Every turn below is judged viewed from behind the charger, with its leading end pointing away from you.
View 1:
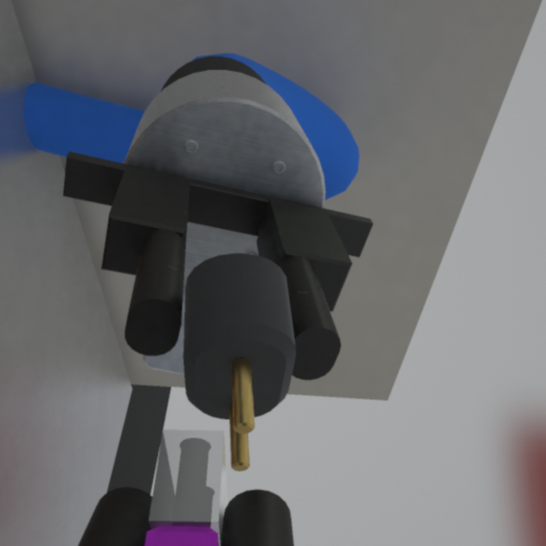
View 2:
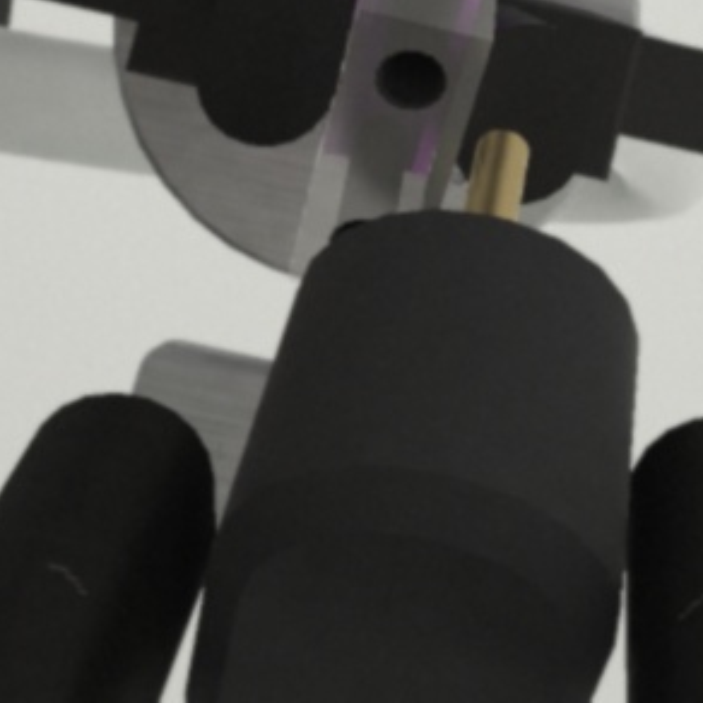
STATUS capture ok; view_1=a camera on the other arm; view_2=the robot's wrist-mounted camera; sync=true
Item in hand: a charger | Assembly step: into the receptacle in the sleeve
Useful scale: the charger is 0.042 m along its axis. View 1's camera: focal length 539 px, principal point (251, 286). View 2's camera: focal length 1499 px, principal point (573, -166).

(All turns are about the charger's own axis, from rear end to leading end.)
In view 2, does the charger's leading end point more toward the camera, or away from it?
Away

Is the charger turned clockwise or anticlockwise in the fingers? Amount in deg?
Clockwise, 12°
